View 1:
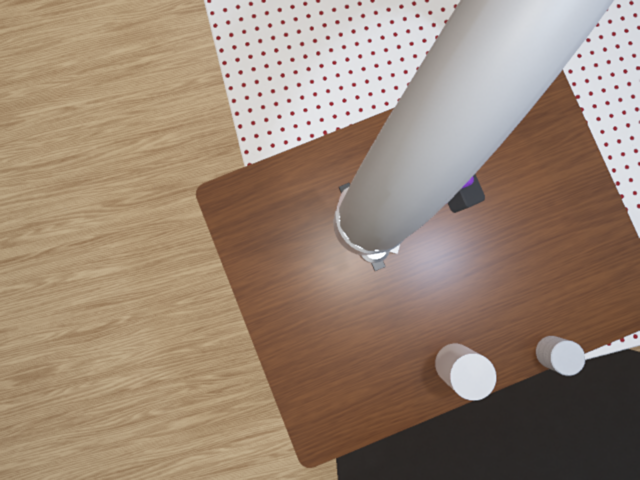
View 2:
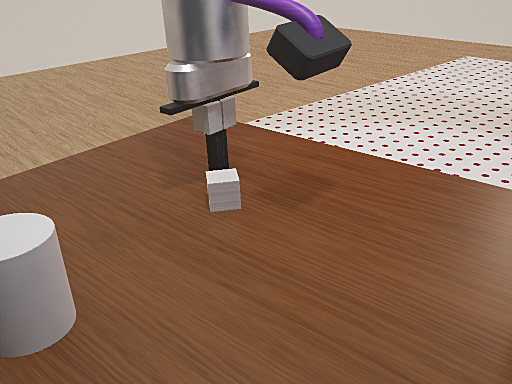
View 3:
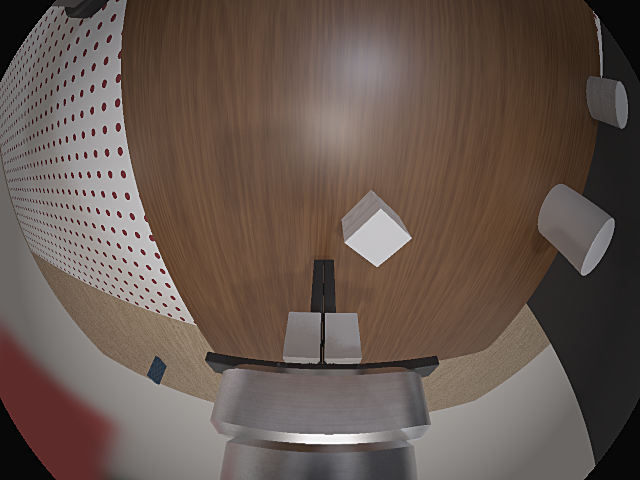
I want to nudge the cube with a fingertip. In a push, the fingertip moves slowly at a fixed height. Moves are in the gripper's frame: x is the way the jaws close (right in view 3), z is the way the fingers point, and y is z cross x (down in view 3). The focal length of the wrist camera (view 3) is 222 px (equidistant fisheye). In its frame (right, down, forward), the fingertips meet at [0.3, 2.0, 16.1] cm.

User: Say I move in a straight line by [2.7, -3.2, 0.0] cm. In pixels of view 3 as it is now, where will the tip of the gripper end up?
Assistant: [364, 231]

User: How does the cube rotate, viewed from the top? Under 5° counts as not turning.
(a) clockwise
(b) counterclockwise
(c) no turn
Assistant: c

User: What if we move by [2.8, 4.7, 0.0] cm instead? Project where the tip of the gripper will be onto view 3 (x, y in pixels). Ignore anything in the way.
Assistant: [355, 308]
